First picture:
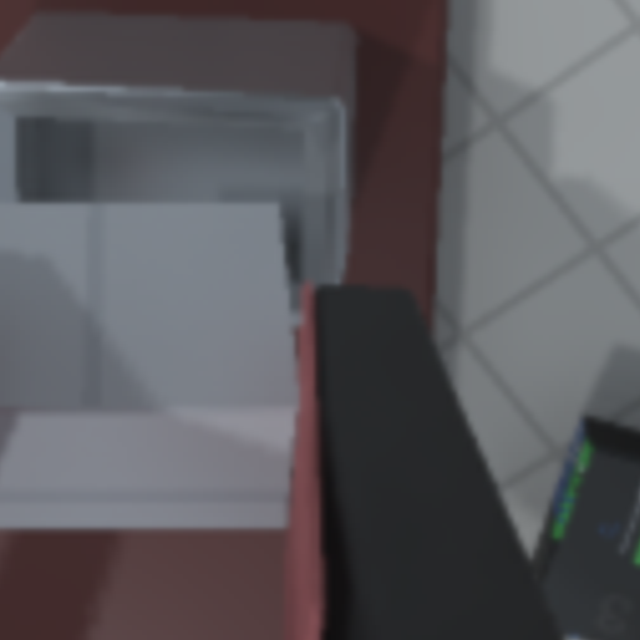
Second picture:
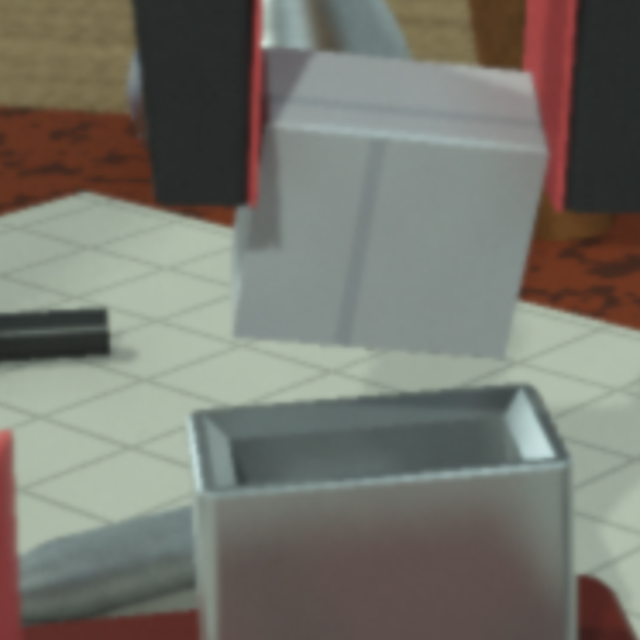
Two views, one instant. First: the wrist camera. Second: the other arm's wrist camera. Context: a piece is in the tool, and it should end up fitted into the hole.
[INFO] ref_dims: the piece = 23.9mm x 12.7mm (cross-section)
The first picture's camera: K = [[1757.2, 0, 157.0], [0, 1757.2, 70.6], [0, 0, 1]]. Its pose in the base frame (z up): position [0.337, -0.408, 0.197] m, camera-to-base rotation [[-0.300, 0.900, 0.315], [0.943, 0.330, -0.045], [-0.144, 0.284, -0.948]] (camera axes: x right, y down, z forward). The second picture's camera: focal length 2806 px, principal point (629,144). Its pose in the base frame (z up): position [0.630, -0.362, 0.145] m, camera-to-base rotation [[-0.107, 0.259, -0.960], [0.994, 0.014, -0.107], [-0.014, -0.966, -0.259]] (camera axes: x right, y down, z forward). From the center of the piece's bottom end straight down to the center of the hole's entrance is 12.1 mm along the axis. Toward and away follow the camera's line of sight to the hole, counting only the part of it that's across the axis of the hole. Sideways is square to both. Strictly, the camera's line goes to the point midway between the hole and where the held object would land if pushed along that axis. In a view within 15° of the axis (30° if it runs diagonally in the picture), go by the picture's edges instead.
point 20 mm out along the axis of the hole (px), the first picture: (117,300)
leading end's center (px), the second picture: (365,308)
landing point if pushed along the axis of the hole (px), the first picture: (149,207)
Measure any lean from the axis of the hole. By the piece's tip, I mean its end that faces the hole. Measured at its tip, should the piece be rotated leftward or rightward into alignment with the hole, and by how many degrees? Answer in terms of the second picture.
Rightward, 10.4°
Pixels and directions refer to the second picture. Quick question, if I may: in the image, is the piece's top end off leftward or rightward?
It is off 10.4° rightward.
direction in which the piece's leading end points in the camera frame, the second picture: [-0.20, 0.83, 0.52]
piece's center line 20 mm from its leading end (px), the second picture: (400,120)
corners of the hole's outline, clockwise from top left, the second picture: (227,419), (503,396), (529,451), (237,476)
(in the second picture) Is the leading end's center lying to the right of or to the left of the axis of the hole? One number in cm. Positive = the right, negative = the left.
-0.05
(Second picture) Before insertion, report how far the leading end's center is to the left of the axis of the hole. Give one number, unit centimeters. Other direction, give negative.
0.05
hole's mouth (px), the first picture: (154,208)
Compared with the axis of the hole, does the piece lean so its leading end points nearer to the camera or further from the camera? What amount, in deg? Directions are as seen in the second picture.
further, 18.0°
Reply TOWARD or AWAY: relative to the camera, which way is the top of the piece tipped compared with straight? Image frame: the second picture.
TOWARD
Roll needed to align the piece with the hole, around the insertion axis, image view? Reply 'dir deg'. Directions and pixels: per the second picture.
ccw 2.2
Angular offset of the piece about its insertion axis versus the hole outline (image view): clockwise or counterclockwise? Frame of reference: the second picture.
clockwise
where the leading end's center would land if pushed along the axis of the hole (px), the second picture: (370,435)
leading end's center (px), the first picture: (127,260)
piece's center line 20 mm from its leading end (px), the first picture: (127,445)
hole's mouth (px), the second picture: (375,434)
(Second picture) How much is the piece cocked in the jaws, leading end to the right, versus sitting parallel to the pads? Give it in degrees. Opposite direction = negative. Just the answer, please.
-5.1
